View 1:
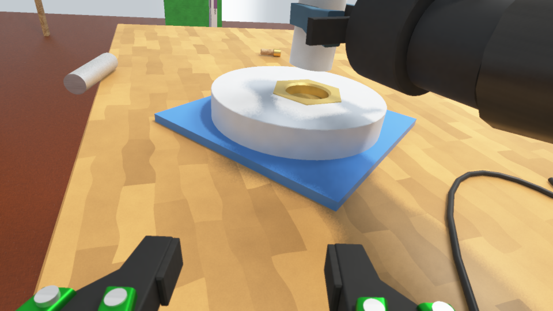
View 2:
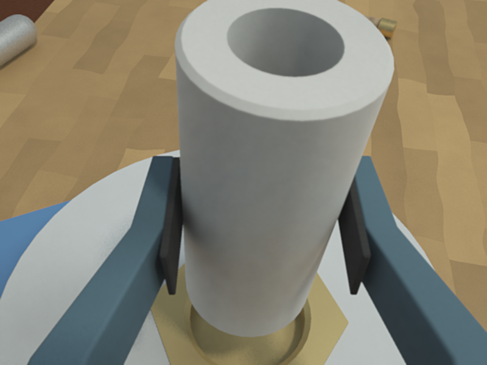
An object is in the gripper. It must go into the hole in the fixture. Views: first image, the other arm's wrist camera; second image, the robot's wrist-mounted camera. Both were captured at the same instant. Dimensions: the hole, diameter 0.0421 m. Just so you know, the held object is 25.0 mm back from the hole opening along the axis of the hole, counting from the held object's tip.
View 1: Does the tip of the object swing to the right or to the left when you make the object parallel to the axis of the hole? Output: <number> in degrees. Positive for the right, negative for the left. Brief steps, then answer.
Tip at (310, 64)
50 mm back along its center line: (321, 6)
If it were straight, that would be at (318, 6)
The difference has a component of 2.6 px to the right
At about 1.18 px/mm, that's 2.6 / 1.18 = 2.2 mm
Its top leans asin(2.2 / 50) = 3° that way, so its tip points to the left
Answer: 3
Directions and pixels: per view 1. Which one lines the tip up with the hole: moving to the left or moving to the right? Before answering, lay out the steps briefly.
Tip at (310, 64), hole at (307, 90)
Gap along the axis ≈ 25.0 mm
Pushed straight in, it lands at (306, 90)
Its miss has a component of 1.0 px to the left
Scale that way ≈ 1.03 px/mm
Offset = 1.0 / 1.03 = 1.0 mm
Answer: Right
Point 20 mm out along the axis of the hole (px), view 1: (310, 70)
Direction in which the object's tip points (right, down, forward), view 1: [-0.14, 0.85, 0.51]
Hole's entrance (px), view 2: (247, 312)
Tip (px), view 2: (247, 276)
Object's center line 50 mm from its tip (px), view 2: (263, 177)
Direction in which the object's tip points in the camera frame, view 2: [-0.07, 0.64, 0.77]
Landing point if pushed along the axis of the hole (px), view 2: (244, 311)
